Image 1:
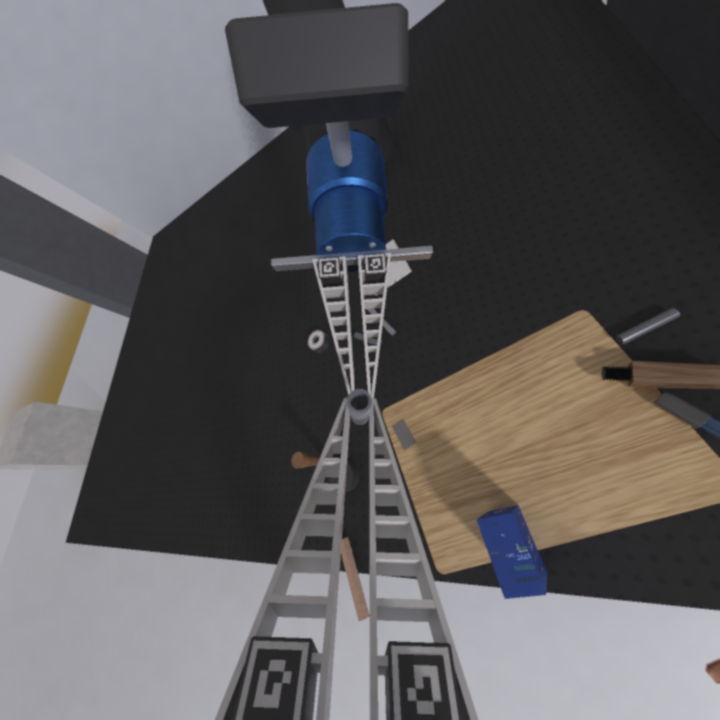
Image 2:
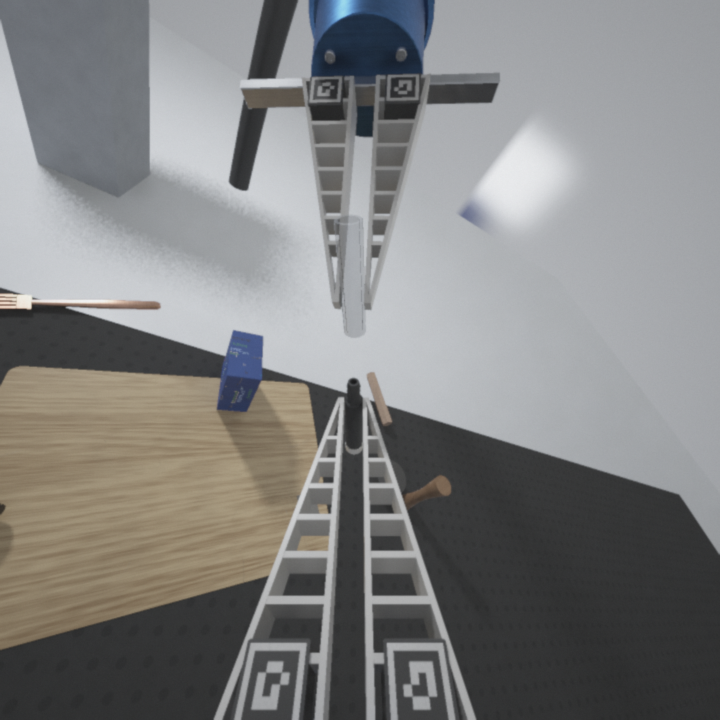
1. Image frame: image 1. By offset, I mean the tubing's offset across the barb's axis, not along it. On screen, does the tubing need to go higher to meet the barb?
Yes
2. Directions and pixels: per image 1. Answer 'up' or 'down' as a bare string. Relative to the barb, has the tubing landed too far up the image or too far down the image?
down
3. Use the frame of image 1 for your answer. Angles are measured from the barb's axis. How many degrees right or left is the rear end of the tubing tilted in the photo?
2.2° right.
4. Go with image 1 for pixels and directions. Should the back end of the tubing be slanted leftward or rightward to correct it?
It should be slanted leftward.
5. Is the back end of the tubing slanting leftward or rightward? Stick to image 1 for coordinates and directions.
It slants rightward.
